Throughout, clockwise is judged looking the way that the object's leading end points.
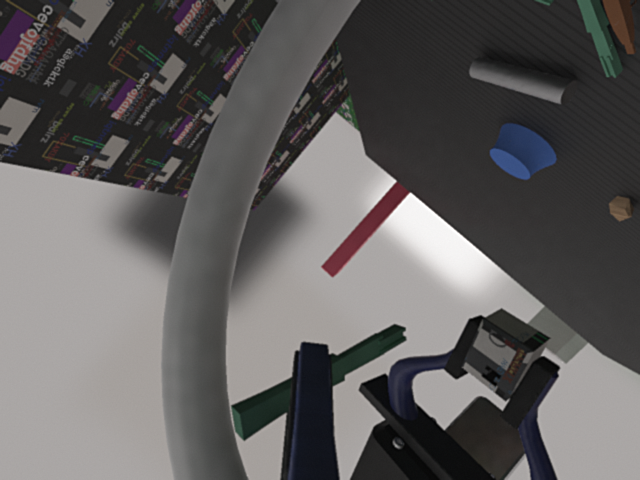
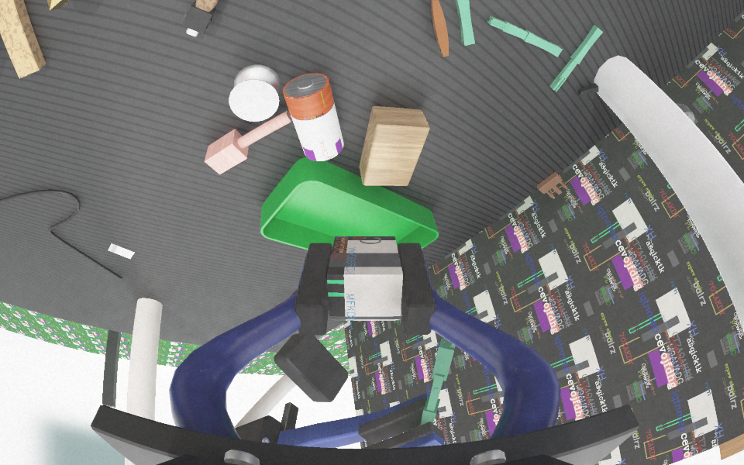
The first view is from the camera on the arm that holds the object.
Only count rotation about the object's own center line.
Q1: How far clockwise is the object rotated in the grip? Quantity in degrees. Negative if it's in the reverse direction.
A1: -21.6
